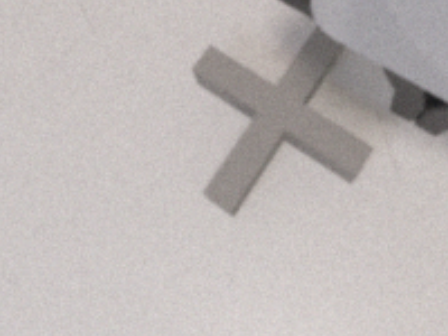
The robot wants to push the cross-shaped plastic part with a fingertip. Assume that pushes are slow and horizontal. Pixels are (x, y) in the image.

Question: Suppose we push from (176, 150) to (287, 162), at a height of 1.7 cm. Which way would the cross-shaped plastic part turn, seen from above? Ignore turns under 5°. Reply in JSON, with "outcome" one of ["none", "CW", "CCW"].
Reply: {"outcome": "CCW"}
